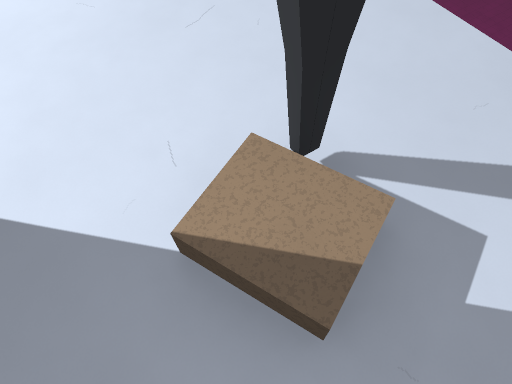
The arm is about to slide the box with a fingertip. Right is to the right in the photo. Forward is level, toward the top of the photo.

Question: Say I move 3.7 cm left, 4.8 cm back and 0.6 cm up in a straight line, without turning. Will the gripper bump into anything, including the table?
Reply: Yes
